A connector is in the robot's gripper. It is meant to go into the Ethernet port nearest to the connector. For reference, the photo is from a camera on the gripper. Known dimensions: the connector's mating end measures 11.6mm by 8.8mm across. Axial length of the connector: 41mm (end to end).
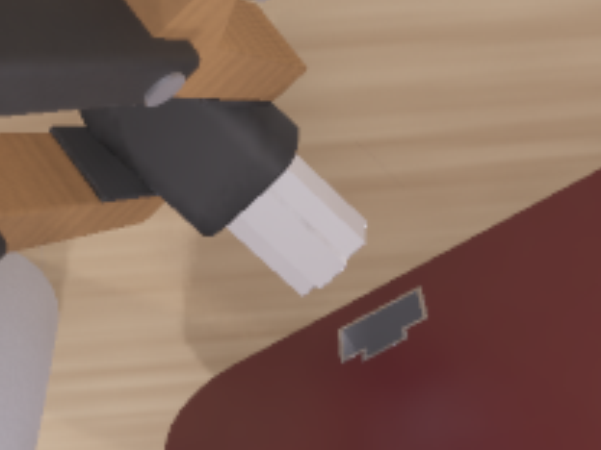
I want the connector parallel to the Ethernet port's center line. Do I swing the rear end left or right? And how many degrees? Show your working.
Tip at [336, 259]
30 mm back along its center line: [170, 106]
If it were straight, that would be at [212, 79]
The difference has a component of 50.0 px left
At about 7.97 px/mm, that's 50.0 / 7.97 = 6.3 mm
Its rear end leans asin(6.3 / 30) = 12° that way, so its tip points right
So: right, 12 degrees
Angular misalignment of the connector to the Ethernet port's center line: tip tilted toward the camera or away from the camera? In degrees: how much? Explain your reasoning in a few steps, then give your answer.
If it were straight, the connector would be seen about 64° from end-on
It's seen about 73° from end-on
Its rear end leans 73 - 64 = 9° away from the camera, so its tip points toward the camera
So: toward, 9 degrees
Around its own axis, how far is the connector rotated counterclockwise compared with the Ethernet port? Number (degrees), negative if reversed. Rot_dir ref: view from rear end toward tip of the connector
-3
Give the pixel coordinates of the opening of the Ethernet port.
[381, 324]
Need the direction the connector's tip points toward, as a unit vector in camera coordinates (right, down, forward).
[0.70, 0.67, 0.24]
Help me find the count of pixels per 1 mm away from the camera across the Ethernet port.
3.6
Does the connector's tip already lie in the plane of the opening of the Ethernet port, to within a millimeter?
no
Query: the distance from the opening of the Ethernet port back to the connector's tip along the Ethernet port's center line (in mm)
12.0 mm
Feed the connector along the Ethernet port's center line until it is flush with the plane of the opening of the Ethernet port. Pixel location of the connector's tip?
[380, 324]
